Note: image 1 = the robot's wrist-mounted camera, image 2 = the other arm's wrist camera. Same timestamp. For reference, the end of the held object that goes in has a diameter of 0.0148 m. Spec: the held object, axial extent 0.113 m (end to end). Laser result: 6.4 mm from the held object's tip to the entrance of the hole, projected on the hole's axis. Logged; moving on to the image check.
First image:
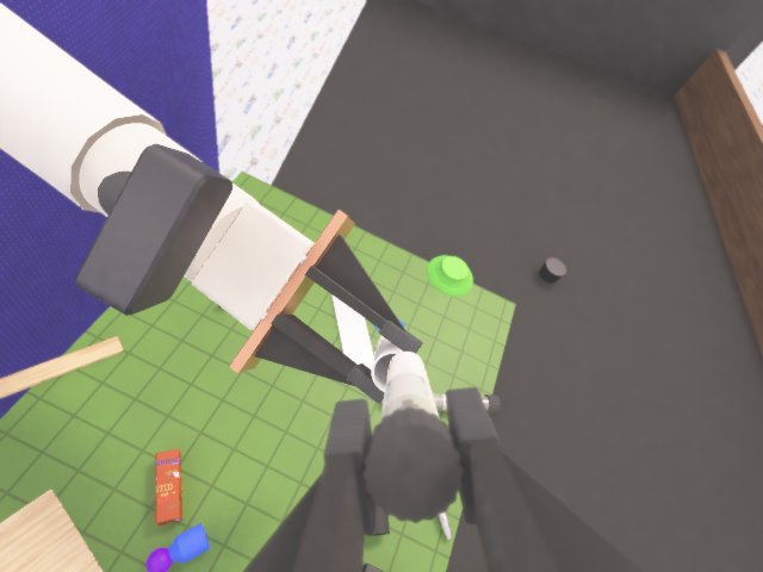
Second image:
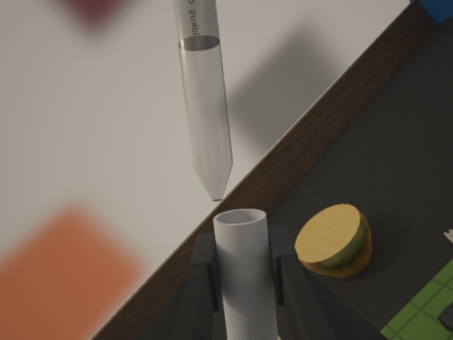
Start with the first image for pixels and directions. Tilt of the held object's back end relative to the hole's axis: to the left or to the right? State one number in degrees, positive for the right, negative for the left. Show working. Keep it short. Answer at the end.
Tip at (406, 363)
50 mm back along its center line: (407, 390)
If it were straight, that would be at (408, 390)
The difference has a component of 0.8 px to the left
At about 3.06 px/mm, that's 0.8 / 3.06 = 0.3 mm
Its back end leans asin(0.3 / 50) = 0° that way
Answer: 0

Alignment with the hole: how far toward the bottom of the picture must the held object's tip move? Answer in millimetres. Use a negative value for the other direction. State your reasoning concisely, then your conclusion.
Tip at (406, 363), hole at (392, 372)
Gap along the axis ≈ 6.4 mm
Pushed straight in, it lands at (405, 361)
Its miss has a component of 11.5 px toward the top of the picture
Scale that way ≈ 2.2 px/mm
Offset = 11.5 / 2.2 = 5.2 mm
Answer: 5.2

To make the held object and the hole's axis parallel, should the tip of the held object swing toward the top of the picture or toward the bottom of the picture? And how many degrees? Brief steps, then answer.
Tip at (406, 363)
50 mm back along its center line: (407, 390)
If it were straight, that would be at (408, 390)
The difference has a component of 0.1 px toward the bottom of the picture
At about 3.05 px/mm, that's 0.1 / 3.05 = 0.0 mm
Its back end leans asin(0.0 / 50) = 0° that way
Answer: 0 deg
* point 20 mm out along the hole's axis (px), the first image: (392, 382)
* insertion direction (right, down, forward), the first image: [0.04, 0.00, 1.00]
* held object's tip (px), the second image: (217, 200)
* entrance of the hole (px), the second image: (239, 216)
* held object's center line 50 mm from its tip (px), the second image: (201, 62)
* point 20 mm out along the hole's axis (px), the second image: (233, 162)
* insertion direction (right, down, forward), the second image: [0.11, 0.99, 0.11]
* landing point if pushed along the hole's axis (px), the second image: (219, 216)
